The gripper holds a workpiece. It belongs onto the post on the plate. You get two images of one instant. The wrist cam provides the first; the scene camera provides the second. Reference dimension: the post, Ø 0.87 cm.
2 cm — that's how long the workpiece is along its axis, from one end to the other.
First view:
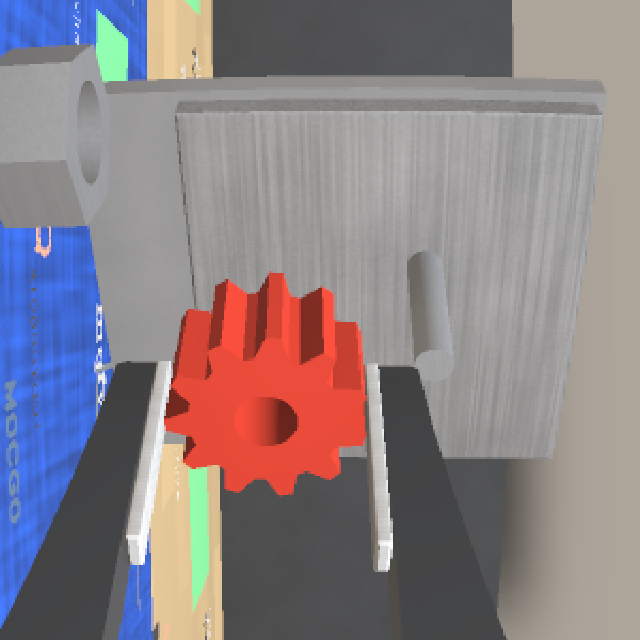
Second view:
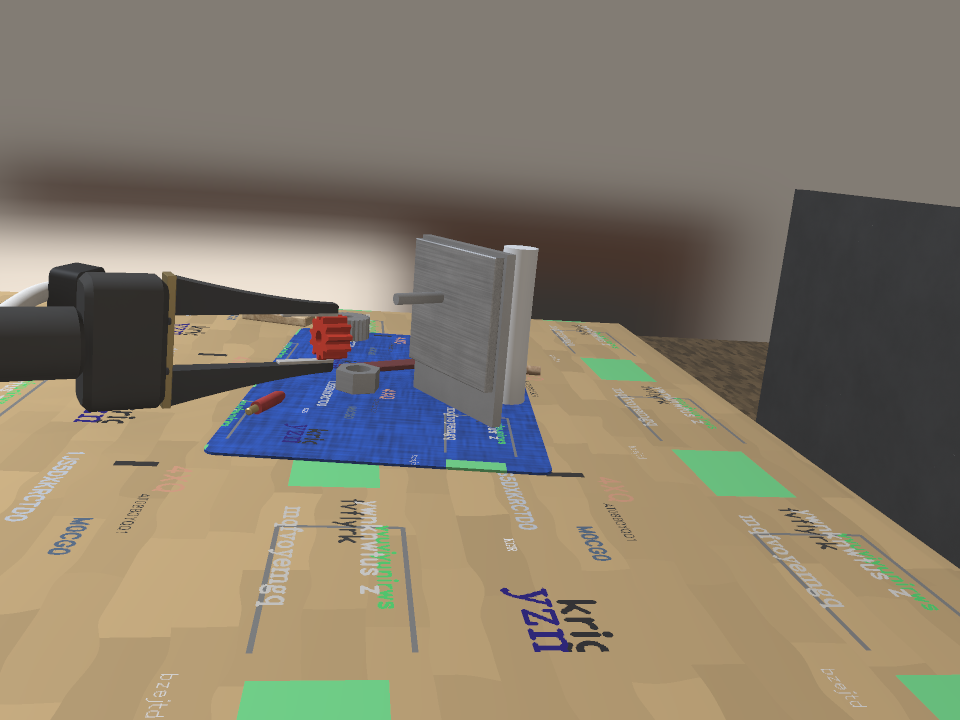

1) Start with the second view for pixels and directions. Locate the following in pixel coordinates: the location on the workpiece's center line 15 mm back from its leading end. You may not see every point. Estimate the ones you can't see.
(324, 337)

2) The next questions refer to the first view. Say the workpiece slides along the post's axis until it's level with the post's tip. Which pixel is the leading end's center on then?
(278, 264)

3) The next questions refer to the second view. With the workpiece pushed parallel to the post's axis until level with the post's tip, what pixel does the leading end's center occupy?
(376, 334)

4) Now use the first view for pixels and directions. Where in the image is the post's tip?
(434, 365)

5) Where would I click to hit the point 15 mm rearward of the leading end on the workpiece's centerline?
(266, 404)

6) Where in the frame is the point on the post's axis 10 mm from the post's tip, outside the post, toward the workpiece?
(436, 395)

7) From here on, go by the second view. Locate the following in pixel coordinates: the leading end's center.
(342, 336)

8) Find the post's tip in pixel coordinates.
(395, 299)

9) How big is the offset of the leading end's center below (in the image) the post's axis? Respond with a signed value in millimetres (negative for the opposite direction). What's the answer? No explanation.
25.8

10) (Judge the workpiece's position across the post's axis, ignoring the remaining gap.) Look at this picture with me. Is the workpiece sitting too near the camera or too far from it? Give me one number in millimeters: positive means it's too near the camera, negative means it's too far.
-32.6 mm

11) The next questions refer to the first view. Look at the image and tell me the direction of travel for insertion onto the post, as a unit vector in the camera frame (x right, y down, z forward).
[0.08, -0.64, 0.77]

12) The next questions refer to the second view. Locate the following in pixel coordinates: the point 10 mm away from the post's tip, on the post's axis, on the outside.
(384, 299)

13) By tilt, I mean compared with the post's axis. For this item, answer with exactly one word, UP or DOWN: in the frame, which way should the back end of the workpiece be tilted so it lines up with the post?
DOWN

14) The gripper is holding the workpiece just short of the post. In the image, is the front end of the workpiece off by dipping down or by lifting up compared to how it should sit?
down

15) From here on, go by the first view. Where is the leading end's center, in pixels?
(269, 352)

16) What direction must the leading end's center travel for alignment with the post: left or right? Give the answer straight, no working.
right

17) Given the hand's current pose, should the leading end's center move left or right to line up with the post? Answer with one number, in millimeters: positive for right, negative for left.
32.5

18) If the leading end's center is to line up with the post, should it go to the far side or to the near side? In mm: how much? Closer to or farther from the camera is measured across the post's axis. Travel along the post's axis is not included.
far side, 26.0 mm

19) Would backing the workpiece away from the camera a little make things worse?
No

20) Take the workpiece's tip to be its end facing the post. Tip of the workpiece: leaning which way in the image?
Left

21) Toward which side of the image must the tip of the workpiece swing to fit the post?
Right
